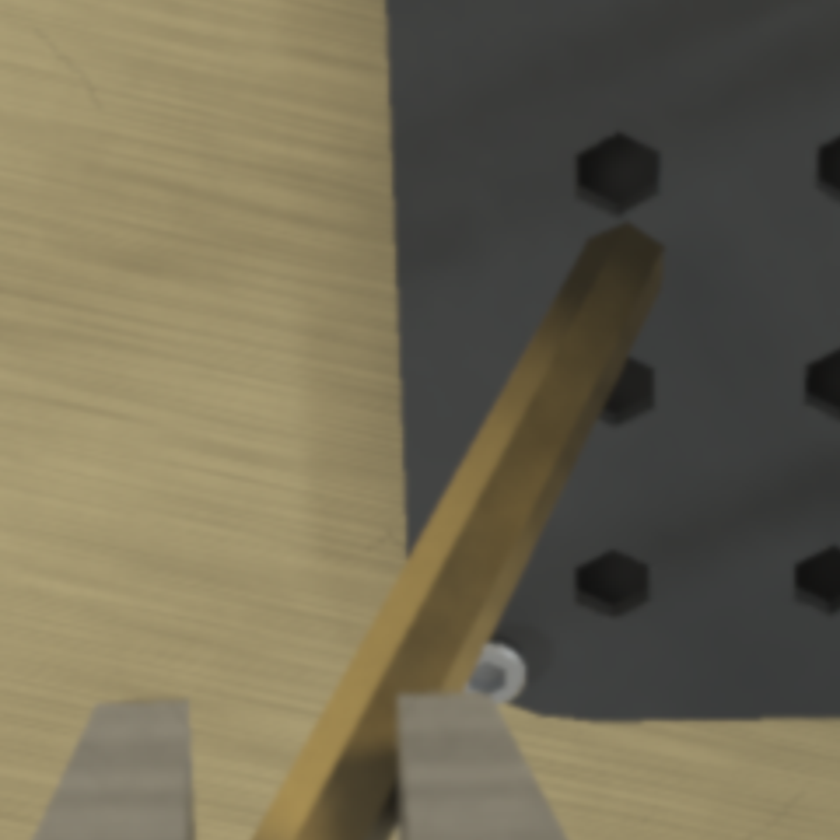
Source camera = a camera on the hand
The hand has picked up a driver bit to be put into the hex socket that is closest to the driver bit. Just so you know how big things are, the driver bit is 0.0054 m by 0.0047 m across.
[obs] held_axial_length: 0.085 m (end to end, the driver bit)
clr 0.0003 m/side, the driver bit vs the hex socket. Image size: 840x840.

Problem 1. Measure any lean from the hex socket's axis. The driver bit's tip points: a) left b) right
b
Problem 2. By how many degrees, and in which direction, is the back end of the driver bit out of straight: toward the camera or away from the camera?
8°, toward the camera
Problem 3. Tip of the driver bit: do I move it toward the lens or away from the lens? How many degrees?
Toward the lens, 8°
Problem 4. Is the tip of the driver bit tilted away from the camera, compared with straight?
Yes
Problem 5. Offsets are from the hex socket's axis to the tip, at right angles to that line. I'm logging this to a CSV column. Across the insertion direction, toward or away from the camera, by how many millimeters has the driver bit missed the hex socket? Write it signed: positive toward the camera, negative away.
1
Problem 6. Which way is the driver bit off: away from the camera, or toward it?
toward
